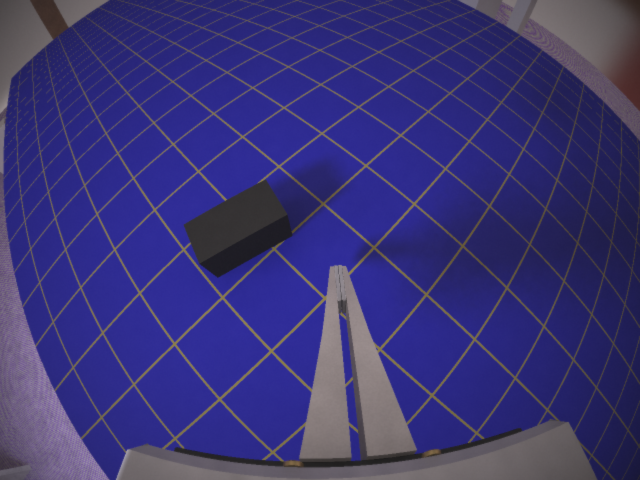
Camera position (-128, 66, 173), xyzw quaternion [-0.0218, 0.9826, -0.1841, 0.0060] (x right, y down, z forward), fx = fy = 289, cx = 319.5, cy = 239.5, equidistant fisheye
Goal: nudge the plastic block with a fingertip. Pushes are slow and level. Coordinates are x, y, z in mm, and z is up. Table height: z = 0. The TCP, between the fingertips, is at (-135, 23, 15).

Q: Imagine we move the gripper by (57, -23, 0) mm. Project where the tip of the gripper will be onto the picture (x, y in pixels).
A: (244, 231)

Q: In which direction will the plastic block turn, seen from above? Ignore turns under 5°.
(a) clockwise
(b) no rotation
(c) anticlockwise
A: c

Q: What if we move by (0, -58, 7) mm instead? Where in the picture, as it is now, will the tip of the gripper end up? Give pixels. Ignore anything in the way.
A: (340, 178)

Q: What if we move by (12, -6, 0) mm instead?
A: (316, 260)

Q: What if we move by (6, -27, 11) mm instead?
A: (328, 219)

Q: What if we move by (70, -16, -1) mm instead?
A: (224, 240)
